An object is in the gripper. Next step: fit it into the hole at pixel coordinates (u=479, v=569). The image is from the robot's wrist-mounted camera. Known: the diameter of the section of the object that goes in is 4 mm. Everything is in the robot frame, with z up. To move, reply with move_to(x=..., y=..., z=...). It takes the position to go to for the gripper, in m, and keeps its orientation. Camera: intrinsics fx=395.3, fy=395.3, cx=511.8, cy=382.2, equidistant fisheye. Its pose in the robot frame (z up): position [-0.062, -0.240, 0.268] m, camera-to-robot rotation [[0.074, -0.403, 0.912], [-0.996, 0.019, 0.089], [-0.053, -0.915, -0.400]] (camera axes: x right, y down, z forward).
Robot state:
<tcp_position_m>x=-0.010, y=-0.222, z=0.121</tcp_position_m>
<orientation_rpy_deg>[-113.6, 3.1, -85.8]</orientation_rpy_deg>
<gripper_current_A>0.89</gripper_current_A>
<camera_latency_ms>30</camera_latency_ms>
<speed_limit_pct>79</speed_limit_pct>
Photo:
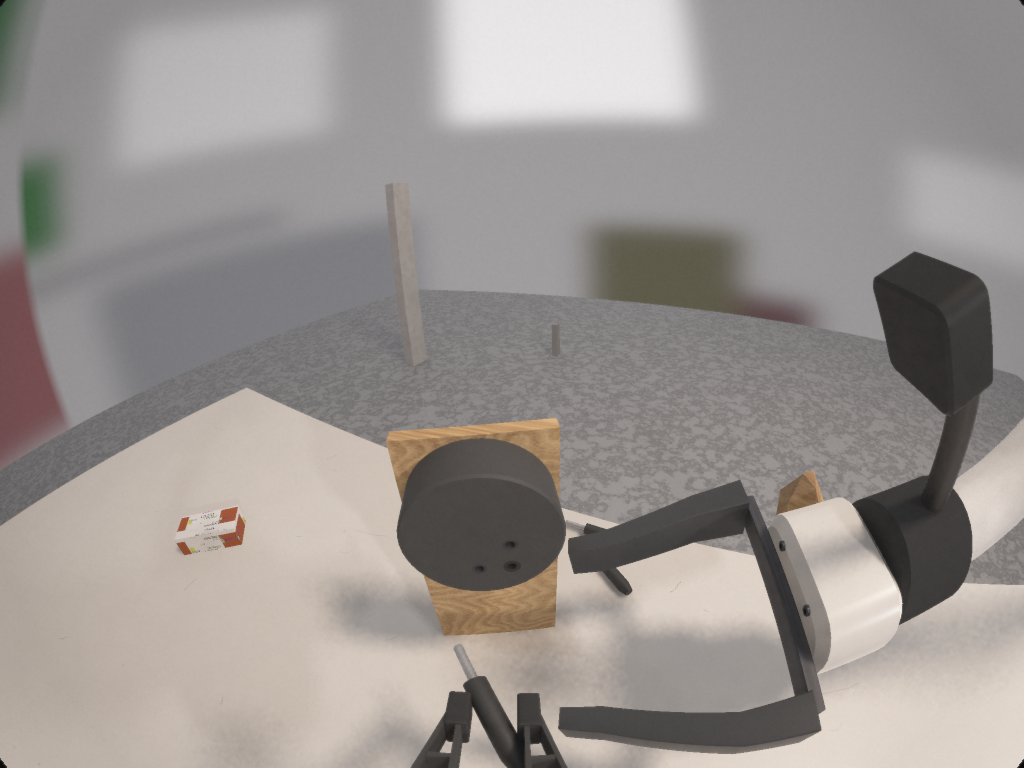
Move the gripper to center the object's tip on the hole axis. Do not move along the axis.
move_to(x=-0.008, y=-0.232, z=0.130)
